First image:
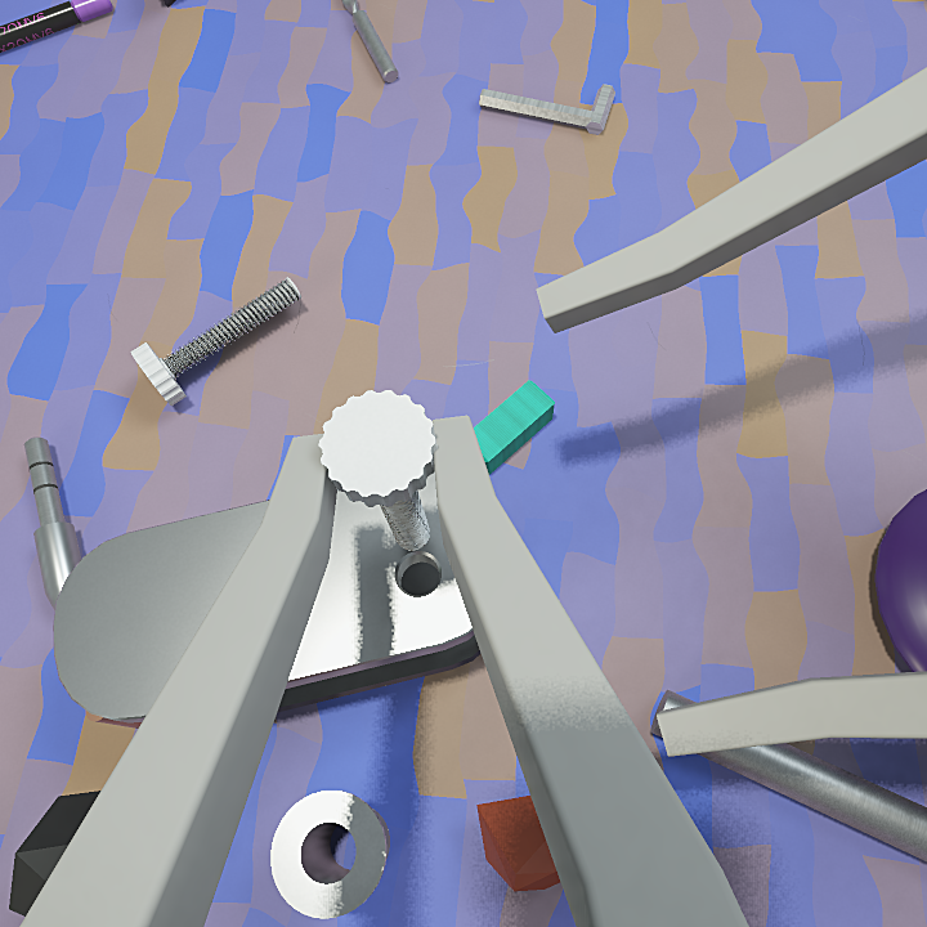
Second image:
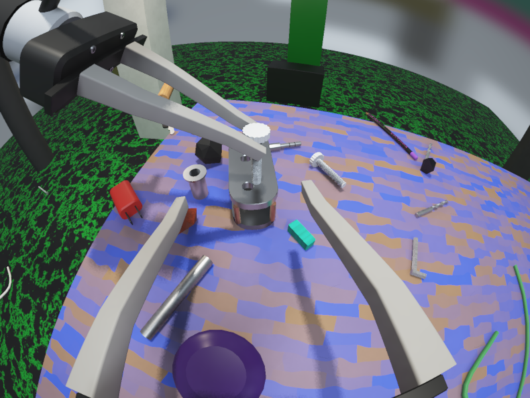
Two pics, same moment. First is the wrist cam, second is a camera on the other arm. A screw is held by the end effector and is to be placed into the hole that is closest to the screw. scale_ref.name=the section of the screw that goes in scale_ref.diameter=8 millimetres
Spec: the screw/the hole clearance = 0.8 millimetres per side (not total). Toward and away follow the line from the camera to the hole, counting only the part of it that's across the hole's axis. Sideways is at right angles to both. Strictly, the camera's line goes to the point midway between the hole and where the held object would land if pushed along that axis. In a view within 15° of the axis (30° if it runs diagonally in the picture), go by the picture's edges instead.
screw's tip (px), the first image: (412, 534)
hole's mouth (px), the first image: (418, 574)
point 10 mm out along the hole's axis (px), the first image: (413, 562)
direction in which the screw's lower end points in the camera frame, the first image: [0.06, 0.38, 0.92]
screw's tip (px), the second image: (256, 181)
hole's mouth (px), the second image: (247, 186)
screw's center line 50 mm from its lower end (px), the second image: (256, 131)
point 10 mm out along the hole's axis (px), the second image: (247, 178)
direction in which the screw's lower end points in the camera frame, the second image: [-0.02, 0.64, 0.76]
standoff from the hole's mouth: 6.1 mm
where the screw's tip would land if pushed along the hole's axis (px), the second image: (256, 186)
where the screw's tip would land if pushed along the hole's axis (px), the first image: (415, 541)
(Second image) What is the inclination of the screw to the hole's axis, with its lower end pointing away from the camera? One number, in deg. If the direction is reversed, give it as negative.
-1
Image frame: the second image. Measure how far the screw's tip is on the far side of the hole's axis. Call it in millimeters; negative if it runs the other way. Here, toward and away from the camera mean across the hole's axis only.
-0.6
